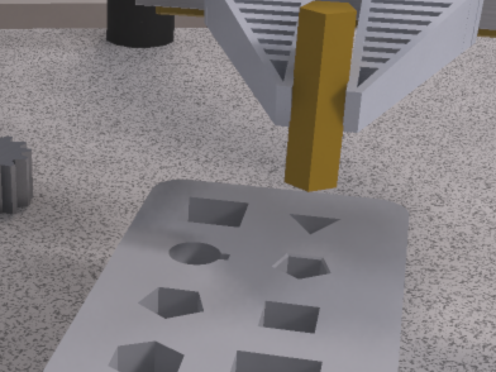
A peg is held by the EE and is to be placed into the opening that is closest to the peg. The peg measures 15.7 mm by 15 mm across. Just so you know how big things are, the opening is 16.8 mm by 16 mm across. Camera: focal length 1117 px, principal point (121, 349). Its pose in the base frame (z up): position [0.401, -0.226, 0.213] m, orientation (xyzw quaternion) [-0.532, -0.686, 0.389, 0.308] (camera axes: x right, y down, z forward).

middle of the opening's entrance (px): (302, 265)
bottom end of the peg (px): (311, 181)
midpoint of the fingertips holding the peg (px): (317, 109)
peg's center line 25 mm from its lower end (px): (319, 101)
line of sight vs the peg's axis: 68°
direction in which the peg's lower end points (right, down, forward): [-0.01, 0.86, 0.51]
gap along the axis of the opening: 28 mm
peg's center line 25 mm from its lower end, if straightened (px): (319, 101)
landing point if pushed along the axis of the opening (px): (302, 265)

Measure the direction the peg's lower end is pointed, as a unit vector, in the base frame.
[0.00, 0.00, -1.00]

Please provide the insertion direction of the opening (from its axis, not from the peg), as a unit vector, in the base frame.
[0.00, 0.00, -1.00]
